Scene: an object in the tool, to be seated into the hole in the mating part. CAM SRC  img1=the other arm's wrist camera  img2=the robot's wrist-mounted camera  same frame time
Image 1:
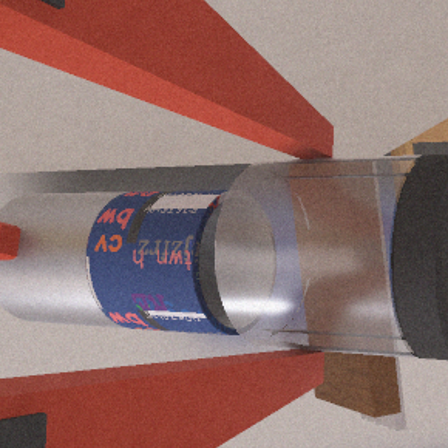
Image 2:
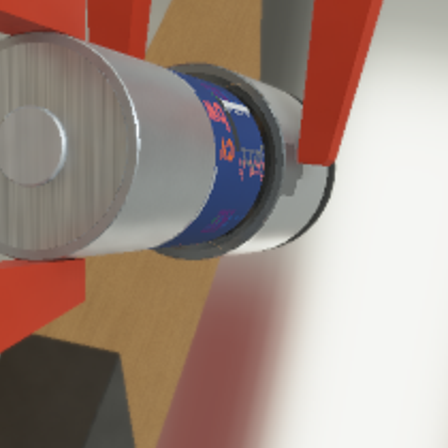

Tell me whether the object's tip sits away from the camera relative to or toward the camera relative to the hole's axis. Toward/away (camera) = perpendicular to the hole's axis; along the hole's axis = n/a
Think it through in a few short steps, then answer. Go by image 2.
Image 2: tip at x=185, y=162, hole at x=189, y=161
Image 1: tip at x=239, y=263, hole at x=269, y=254
Let g be the gap along the axis, d the offset away from image 2's camera, and s the offset downward in image 2
s ≈ 0.2 mm
In image 2 it looks 0.8 mm out along the axis: 0.36 g + 0.93 d = 0.8
In image 1 it looks 6.6 mm out along the axis: 0.85 g - 0.03 d - 0.53 s = 6.6
Solving: g = 7.8 mm, d = -2.2 mm
Answer: toward

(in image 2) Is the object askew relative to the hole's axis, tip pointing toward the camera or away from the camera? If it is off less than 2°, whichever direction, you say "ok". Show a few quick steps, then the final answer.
If it were straight, the object would be seen about 21° from end-on
It's seen about 21° from end-on
Its tail end leans 21 - 21 = 0°
Answer: ok
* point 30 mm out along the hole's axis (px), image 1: x=160, y=252
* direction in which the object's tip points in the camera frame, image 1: [0.93, 0.04, -0.37]
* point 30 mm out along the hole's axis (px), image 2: x=130, y=155
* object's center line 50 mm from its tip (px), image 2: x=68, y=150
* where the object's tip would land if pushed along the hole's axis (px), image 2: x=199, y=163
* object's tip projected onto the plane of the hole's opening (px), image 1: x=269, y=263
